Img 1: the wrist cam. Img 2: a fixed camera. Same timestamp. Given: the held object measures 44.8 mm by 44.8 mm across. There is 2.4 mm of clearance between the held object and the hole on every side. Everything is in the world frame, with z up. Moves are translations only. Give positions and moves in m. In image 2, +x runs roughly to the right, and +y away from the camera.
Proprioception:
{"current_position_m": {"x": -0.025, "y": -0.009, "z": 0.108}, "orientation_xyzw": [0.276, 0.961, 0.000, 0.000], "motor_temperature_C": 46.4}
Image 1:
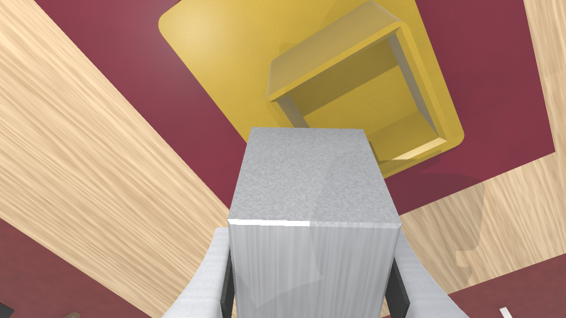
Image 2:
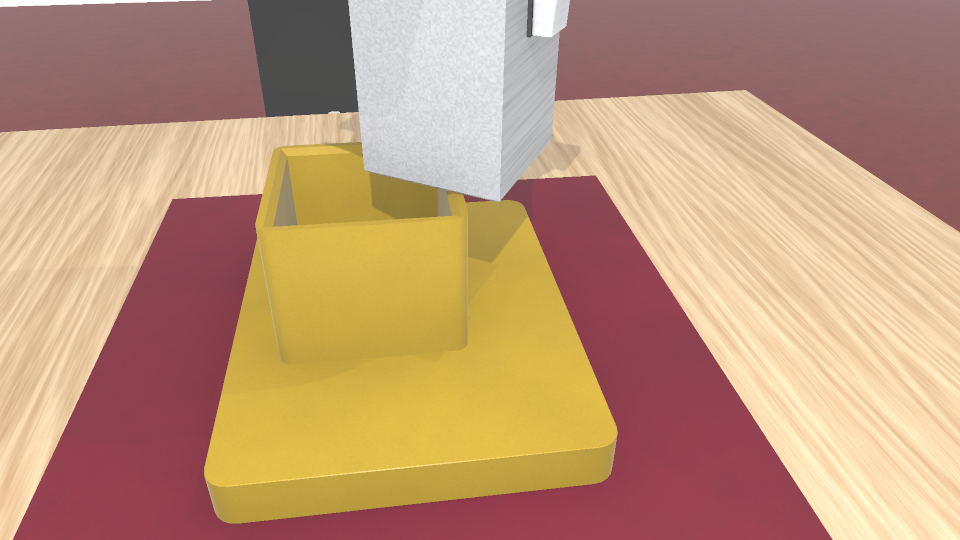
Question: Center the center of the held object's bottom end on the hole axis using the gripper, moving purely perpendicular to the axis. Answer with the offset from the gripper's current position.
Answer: {"x": -0.032, "y": -0.009, "z": 0.000}

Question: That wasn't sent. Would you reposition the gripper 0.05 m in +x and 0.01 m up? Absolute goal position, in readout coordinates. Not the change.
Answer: {"x": 0.025, "y": -0.009, "z": 0.118}
